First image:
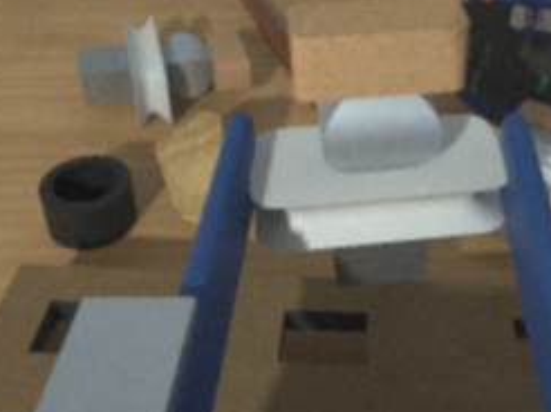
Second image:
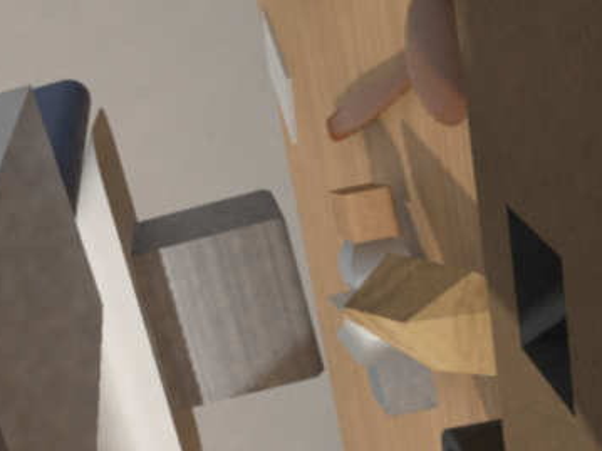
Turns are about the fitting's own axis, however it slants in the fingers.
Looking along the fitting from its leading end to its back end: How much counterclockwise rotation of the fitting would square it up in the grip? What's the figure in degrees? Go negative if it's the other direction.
8
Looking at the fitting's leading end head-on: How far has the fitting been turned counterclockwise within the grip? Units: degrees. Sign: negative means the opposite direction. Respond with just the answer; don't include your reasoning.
-8
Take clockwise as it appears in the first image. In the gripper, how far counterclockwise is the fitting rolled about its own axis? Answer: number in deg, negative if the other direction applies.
8
